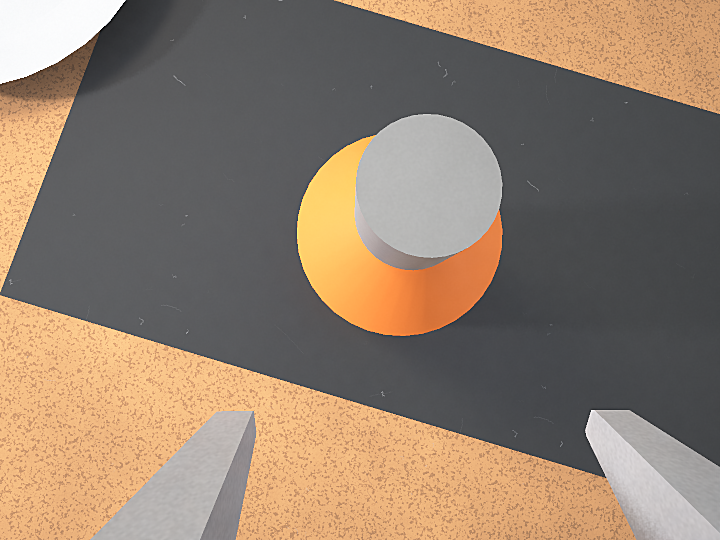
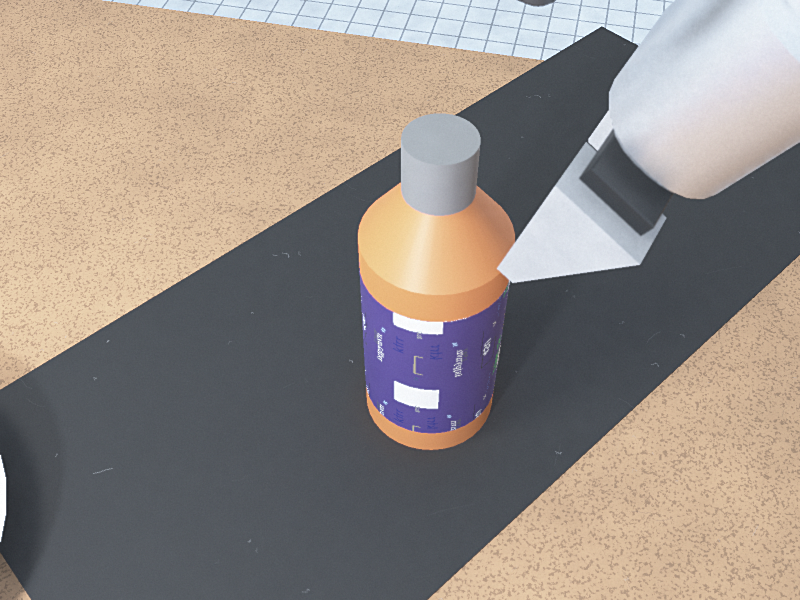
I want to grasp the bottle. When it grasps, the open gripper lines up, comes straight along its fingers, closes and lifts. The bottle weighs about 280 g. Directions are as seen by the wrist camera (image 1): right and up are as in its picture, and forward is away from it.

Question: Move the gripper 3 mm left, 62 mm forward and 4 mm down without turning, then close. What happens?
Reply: The fingers miss it, and close on air.

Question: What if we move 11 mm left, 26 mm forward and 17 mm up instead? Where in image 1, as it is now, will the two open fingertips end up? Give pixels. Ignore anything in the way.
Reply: [236, 319] and [492, 319]

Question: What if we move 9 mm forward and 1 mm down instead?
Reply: [264, 411] and [566, 410]
